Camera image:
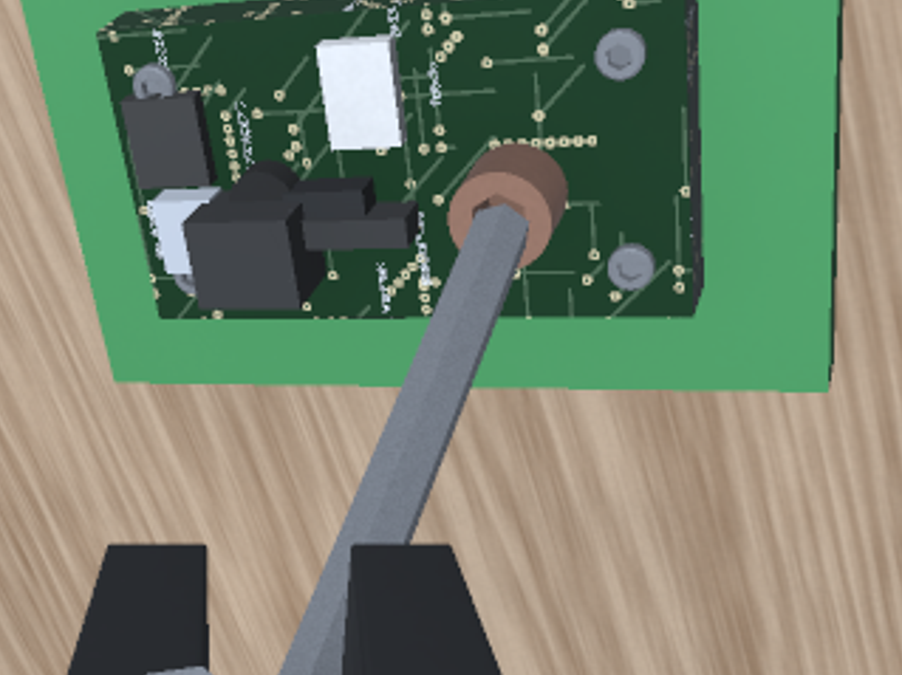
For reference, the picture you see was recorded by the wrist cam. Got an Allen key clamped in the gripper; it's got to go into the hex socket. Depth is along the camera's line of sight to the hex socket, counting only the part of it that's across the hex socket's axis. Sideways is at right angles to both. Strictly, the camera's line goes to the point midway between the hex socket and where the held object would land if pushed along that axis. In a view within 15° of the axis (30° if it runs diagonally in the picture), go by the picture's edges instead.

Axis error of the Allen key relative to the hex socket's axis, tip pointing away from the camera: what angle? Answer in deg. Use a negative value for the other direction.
-11
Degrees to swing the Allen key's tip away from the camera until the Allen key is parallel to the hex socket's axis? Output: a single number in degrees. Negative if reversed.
+11
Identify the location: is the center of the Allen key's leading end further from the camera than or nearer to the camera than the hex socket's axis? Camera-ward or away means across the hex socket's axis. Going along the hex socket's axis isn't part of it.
nearer
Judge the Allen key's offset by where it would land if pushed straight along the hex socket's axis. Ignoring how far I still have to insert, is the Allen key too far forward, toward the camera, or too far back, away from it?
It's too far forward.
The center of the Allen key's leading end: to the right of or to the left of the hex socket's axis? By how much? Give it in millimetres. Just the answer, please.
right, 0.4 mm
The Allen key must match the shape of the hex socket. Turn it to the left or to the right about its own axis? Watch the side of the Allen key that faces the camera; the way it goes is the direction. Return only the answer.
left
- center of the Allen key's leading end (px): [502, 227]
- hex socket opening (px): [499, 222]
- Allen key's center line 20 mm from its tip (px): [439, 381]
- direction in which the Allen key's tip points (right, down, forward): [0.34, -0.72, 0.60]
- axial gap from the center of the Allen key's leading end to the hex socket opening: 11.9 mm
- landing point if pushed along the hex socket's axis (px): [533, 173]
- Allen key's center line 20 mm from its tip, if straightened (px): [439, 335]
